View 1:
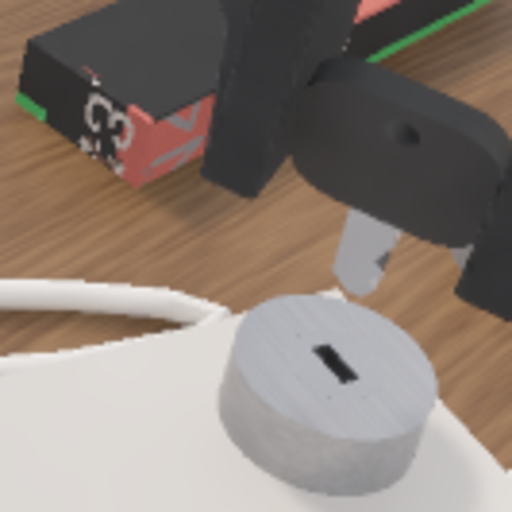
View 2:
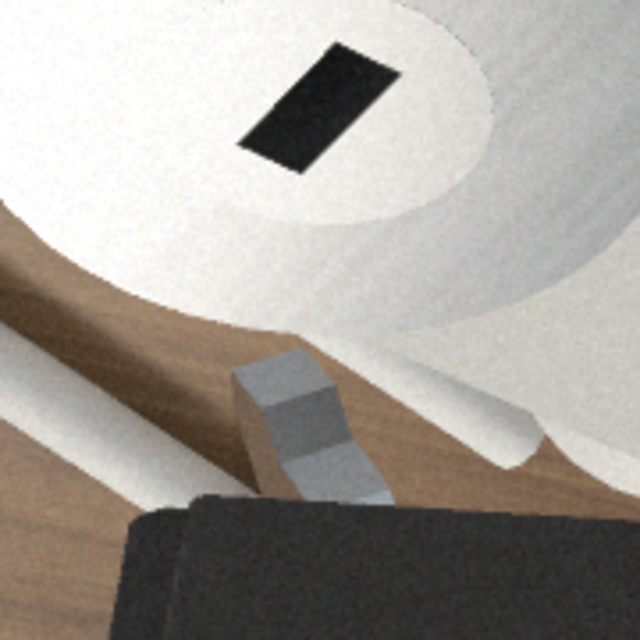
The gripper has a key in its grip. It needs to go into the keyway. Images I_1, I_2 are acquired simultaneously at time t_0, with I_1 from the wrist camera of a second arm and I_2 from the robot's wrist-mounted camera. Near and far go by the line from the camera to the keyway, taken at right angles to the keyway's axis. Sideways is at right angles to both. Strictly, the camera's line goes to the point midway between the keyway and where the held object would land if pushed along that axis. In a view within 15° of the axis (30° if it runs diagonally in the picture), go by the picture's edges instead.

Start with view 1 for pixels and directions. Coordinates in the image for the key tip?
x=357, y=285
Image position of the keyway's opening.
x=335, y=363
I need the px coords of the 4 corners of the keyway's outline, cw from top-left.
x=310, y=348, x=328, y=343, x=360, y=379, x=342, y=384
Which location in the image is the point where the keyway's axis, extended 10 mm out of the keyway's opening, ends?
x=356, y=301
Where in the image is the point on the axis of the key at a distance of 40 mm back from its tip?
x=414, y=101
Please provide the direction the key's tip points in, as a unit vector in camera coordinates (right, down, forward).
[0.01, 0.57, 0.82]
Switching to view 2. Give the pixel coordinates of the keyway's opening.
x=318, y=108
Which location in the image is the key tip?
x=268, y=377
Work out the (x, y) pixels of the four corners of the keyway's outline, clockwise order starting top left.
x=335, y=39, x=403, y=72, x=301, y=174, x=235, y=143
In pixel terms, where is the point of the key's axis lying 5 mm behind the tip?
x=322, y=487
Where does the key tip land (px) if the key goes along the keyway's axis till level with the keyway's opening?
x=289, y=120
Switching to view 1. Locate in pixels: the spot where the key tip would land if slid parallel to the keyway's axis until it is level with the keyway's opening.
x=333, y=356
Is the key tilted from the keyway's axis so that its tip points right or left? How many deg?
right, 1°
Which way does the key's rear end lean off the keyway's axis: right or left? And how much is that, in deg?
left, 1°
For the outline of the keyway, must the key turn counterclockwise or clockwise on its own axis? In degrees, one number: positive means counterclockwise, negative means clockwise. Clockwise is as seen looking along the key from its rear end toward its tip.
-34
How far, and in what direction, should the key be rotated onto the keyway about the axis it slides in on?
34 degrees clockwise
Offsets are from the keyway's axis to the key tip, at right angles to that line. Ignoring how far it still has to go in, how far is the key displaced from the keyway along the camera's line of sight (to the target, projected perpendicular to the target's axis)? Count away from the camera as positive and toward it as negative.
+1 mm
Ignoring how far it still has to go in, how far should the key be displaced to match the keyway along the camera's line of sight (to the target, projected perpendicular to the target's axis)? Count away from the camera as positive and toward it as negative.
-1 mm
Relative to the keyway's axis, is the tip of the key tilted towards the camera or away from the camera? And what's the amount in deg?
away, 24°
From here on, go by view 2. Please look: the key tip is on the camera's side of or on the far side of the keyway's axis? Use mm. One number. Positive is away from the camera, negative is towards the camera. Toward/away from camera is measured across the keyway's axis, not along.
1
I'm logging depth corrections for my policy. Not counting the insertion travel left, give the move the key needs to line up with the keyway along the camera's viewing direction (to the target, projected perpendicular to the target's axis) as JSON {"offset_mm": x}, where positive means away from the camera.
{"offset_mm": -1}
